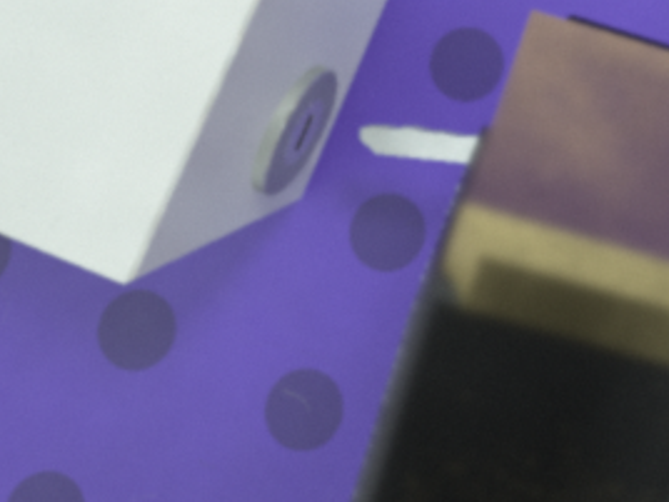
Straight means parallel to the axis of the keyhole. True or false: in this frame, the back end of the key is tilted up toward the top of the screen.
True
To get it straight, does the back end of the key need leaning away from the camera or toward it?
Away from the camera
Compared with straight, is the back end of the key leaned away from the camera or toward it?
Toward the camera
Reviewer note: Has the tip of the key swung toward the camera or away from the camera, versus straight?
The tip has swung 16° away from the camera.
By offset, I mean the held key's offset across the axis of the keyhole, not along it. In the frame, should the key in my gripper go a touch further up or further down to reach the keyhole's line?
down
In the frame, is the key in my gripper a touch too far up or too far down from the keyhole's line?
up
